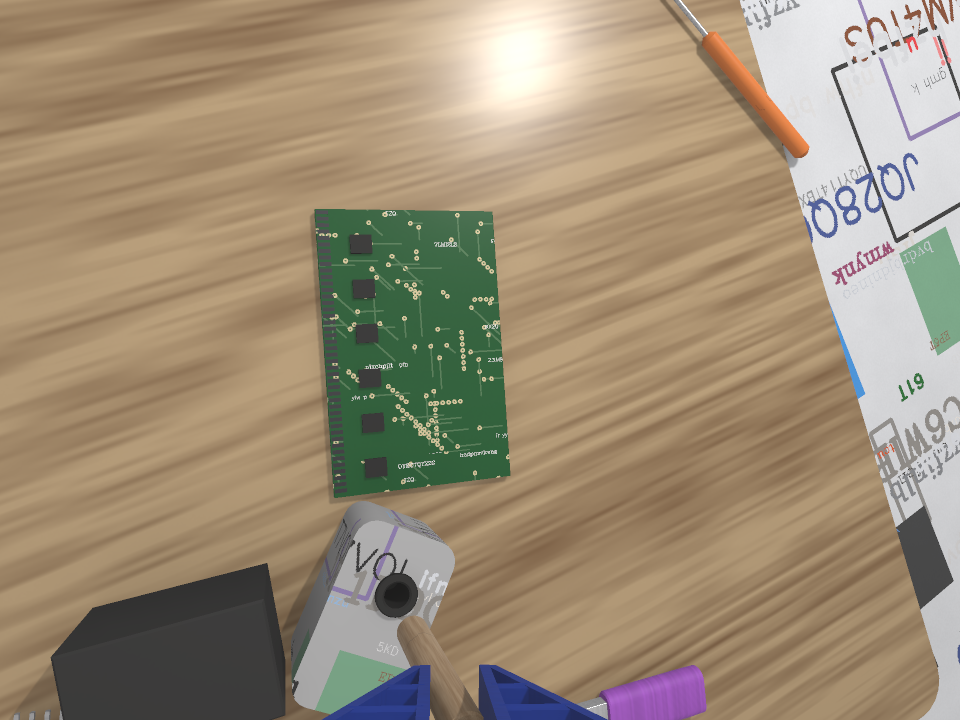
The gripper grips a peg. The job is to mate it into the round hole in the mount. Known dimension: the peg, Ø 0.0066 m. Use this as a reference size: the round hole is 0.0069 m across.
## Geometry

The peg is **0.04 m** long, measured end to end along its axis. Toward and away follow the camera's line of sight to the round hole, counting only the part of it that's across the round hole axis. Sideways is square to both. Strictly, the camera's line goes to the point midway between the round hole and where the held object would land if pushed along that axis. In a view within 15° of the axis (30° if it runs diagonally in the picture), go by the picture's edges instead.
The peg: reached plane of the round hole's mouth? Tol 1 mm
no

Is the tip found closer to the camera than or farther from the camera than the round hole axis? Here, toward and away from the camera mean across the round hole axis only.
closer
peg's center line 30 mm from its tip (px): (449, 701)
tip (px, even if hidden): (411, 630)
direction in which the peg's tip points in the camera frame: [-0.32, 0.01, 0.95]

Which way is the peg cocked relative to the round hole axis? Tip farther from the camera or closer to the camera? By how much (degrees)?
closer, 1 degree
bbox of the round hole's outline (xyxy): [384, 583, 409, 609]
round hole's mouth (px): (397, 596)
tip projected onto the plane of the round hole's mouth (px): (385, 579)
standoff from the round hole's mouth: 36 mm
